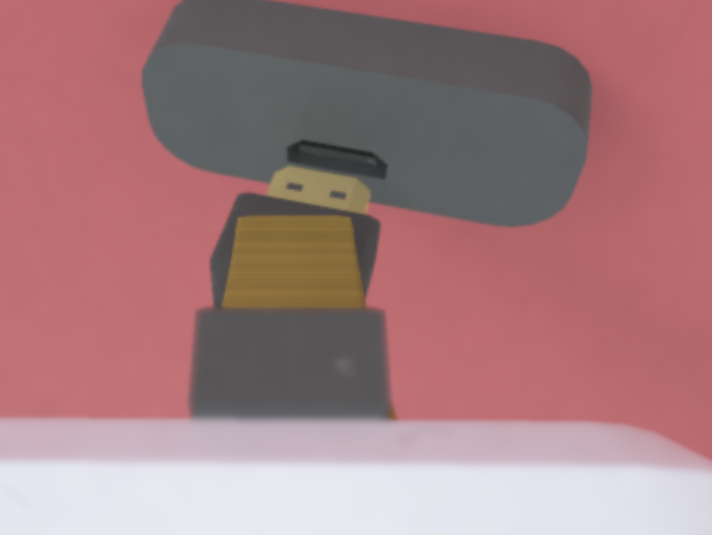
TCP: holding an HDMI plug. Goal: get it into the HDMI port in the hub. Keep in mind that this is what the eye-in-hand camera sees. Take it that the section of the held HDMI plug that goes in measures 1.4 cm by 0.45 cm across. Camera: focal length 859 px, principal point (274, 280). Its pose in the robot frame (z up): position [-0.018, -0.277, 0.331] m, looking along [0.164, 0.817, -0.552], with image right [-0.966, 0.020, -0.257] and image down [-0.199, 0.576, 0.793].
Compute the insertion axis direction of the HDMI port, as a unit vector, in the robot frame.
[0.00, 0.00, -1.00]

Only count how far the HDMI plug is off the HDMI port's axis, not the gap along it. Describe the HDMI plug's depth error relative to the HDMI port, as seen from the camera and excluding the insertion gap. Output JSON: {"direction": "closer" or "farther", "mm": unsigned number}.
{"direction": "farther", "mm": 2.6}

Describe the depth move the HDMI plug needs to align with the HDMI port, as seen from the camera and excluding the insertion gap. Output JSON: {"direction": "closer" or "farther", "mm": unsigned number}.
{"direction": "closer", "mm": 2.6}

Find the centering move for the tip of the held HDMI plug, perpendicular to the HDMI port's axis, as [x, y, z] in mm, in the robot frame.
[-1.4, -2.4, 0.0]

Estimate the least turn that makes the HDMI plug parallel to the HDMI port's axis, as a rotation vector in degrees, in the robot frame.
[-6, 0, 0]

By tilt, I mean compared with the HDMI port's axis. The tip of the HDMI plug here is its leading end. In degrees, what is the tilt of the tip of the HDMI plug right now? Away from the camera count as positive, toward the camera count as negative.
+6°
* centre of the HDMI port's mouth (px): (336, 158)
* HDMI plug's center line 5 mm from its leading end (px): (314, 206)
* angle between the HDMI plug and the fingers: 15 degrees
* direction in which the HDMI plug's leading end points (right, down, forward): [0.26, -0.73, 0.63]
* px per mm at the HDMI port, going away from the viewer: 4.8
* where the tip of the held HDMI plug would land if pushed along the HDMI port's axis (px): (326, 168)
